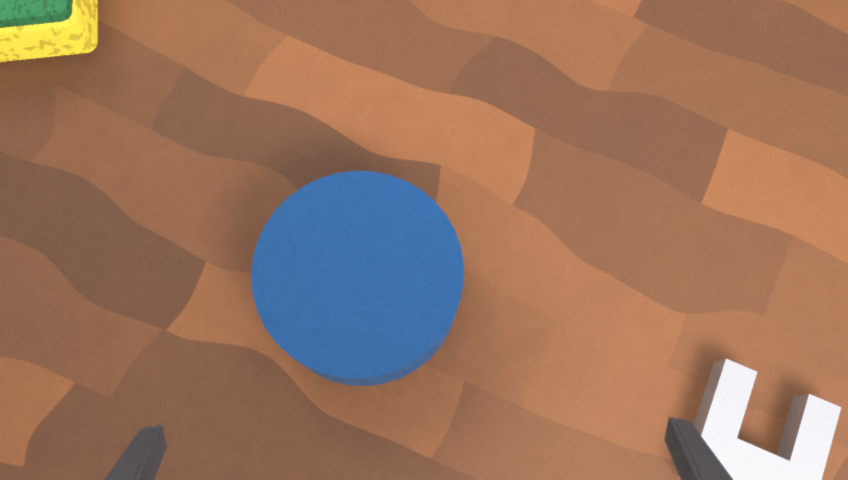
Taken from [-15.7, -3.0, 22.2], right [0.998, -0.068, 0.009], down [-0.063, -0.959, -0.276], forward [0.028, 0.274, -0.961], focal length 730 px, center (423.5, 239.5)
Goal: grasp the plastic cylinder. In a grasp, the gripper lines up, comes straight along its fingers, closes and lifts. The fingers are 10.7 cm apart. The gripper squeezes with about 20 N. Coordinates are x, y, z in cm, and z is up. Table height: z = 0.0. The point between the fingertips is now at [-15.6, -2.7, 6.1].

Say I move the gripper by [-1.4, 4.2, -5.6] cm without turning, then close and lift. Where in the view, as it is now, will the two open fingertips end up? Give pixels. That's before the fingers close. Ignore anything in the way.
[185, 297] and [539, 292]

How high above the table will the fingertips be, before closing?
0.4 cm

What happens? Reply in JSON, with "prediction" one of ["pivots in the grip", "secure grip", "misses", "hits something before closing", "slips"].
{"prediction": "secure grip"}

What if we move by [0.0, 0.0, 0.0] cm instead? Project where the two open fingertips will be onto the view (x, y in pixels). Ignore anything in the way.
[163, 435] and [664, 428]

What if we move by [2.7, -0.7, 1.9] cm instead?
[276, 459] and [844, 450]
